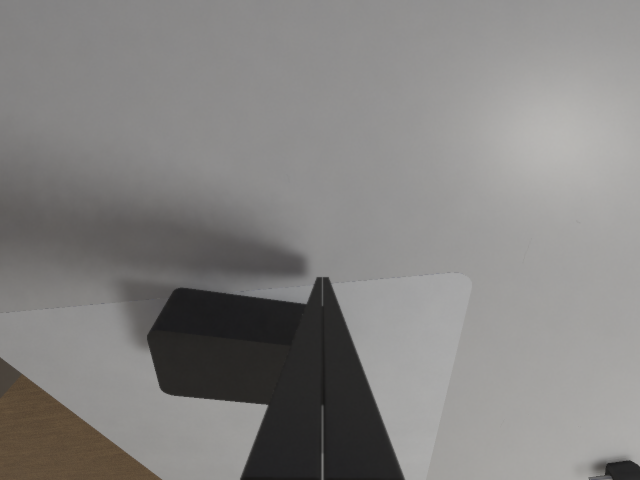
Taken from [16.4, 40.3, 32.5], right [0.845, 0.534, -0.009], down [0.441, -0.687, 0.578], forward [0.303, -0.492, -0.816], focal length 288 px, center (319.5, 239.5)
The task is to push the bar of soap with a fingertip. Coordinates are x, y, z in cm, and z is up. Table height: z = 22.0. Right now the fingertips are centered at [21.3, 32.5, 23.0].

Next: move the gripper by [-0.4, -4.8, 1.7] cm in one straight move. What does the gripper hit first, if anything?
The bar of soap

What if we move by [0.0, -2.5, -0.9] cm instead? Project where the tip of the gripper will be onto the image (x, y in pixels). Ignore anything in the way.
[296, 303]

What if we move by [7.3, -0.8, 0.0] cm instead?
[427, 346]
